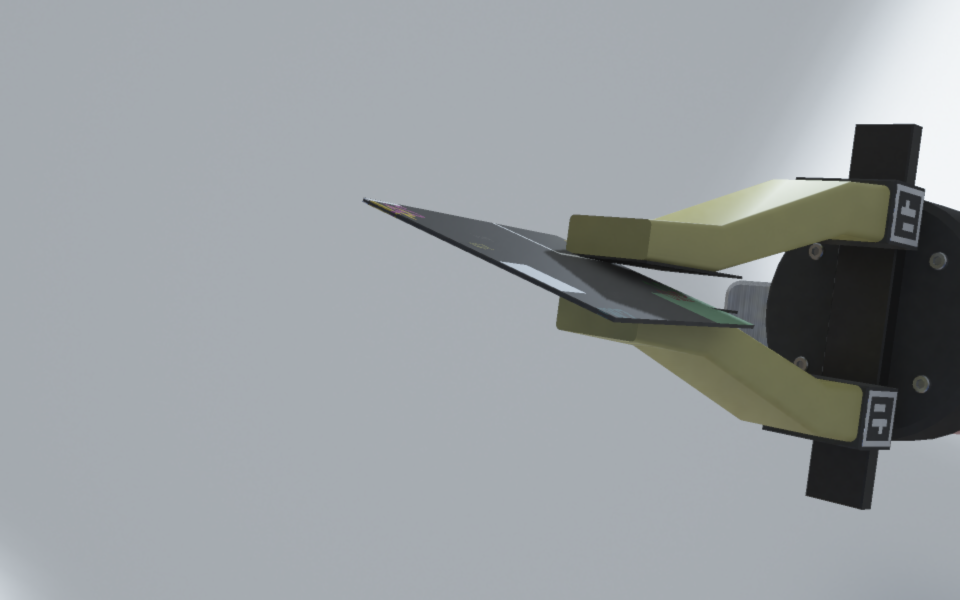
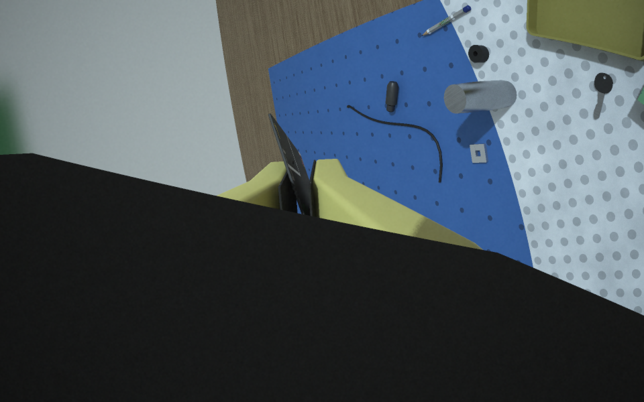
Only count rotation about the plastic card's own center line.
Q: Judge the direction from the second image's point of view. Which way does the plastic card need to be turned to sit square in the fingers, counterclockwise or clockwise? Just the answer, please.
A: clockwise
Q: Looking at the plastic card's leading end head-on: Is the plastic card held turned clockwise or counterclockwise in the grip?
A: clockwise
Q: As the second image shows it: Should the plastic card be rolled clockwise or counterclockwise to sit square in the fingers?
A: clockwise
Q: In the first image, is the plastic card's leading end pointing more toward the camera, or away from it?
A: toward
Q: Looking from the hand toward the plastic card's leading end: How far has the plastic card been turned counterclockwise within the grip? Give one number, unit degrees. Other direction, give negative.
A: 17
